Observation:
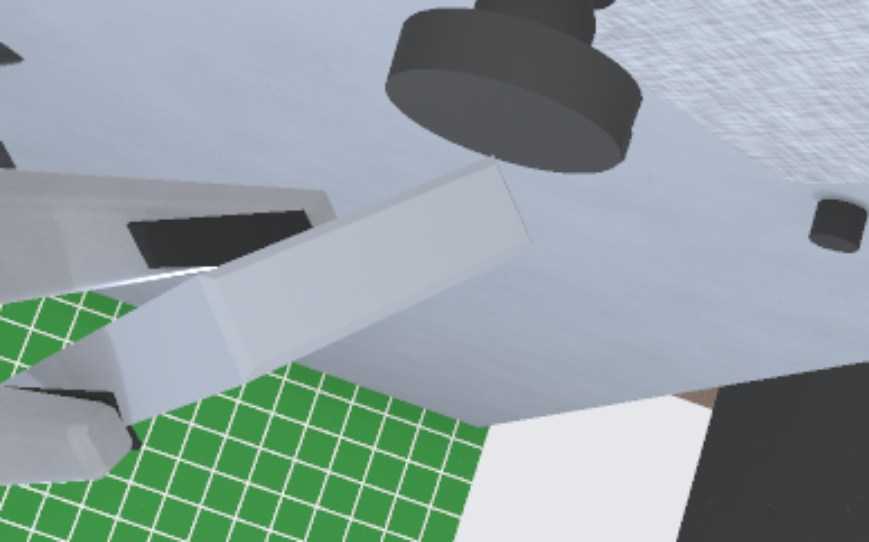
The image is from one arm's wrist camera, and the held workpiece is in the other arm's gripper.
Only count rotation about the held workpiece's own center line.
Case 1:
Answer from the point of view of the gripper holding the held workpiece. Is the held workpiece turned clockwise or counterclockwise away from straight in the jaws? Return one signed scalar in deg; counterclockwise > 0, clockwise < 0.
17.6
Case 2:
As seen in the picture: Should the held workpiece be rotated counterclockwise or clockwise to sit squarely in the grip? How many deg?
counterclockwise, 17.6°
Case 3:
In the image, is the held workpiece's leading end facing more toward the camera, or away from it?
toward
